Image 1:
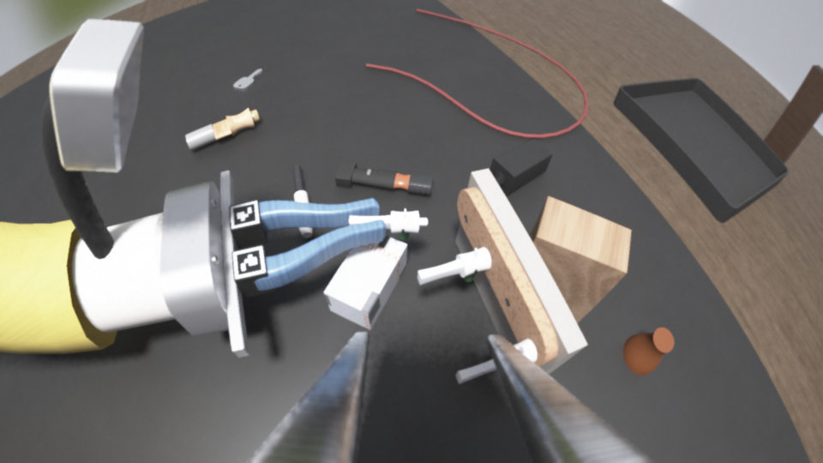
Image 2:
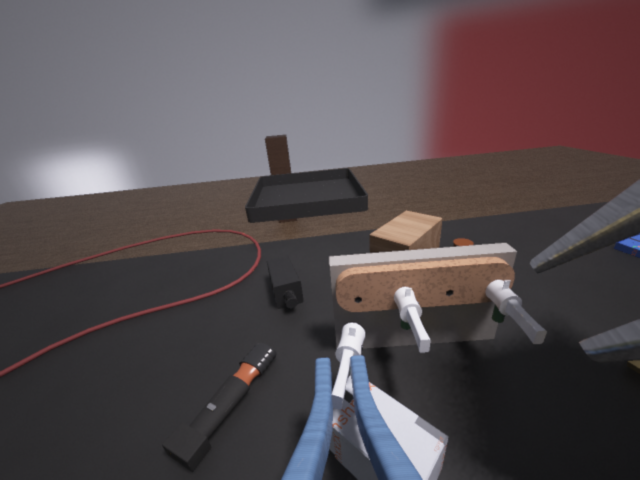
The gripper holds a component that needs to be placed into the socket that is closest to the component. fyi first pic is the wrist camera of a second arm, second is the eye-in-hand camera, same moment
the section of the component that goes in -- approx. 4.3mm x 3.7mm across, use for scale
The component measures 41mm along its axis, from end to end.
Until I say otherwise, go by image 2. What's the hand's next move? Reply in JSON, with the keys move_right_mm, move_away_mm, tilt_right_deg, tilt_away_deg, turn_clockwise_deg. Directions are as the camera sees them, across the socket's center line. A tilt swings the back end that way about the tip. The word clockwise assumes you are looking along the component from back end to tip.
{"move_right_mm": 4.0, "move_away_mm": 1.1, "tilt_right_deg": 16, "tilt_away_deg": 2, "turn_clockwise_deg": -7}

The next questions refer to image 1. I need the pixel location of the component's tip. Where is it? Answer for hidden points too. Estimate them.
(426, 222)

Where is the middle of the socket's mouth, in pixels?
(465, 219)

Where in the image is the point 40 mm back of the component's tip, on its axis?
(351, 222)

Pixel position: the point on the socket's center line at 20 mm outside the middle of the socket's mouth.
(431, 228)

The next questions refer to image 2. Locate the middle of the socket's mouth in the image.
(358, 299)

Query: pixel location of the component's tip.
(355, 326)

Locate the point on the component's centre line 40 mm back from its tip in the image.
(337, 400)

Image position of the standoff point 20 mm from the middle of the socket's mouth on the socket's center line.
(362, 324)

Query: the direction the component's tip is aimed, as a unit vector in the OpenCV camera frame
[0.26, -0.45, 0.85]

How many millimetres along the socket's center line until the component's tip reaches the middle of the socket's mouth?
21.2 mm

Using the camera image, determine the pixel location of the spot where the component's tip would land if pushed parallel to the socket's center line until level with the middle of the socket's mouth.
(351, 299)

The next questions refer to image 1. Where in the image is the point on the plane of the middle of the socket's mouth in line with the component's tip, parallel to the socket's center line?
(463, 212)

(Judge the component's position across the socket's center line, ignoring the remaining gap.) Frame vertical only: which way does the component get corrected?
Toward the bottom

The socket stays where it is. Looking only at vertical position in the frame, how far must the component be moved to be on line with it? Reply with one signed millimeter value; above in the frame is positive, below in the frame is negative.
-3.8 mm
